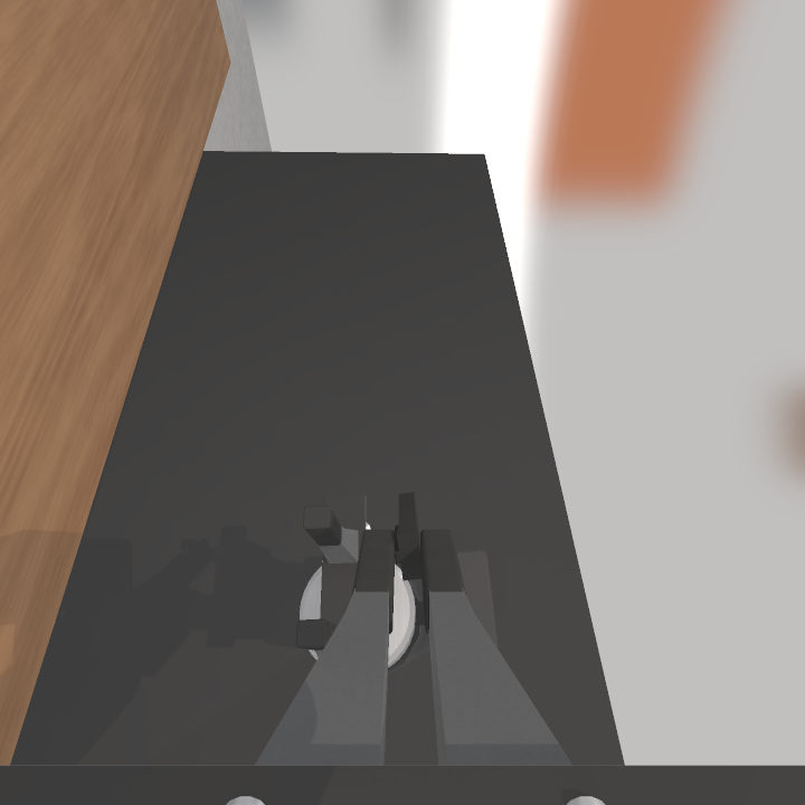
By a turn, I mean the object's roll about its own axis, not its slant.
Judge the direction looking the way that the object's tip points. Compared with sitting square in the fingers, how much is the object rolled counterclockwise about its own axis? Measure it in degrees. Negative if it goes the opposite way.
7
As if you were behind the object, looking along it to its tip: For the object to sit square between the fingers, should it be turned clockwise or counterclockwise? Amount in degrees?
7° clockwise
